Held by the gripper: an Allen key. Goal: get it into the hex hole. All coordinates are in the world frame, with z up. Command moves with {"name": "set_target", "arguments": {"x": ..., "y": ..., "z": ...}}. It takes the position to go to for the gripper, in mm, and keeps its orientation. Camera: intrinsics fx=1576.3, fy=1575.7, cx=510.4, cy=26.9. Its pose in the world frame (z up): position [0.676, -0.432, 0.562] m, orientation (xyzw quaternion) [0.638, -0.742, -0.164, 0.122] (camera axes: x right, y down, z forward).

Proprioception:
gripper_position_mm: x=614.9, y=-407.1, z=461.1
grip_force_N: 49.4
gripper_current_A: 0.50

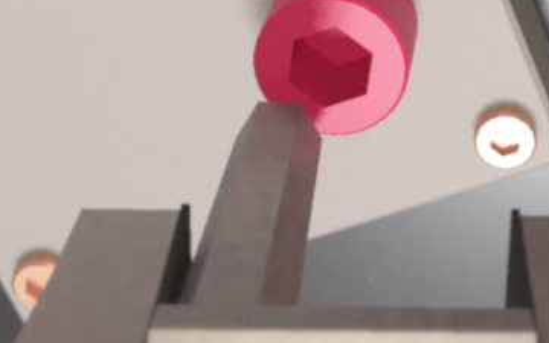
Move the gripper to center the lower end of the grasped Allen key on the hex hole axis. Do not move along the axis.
{"name": "set_target", "arguments": {"x": 620.1, "y": -412.8, "z": 461.1}}

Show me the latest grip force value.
49.4 N

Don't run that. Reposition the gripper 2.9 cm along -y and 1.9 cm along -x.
{"name": "set_target", "arguments": {"x": 595.9, "y": -436.1, "z": 461.1}}
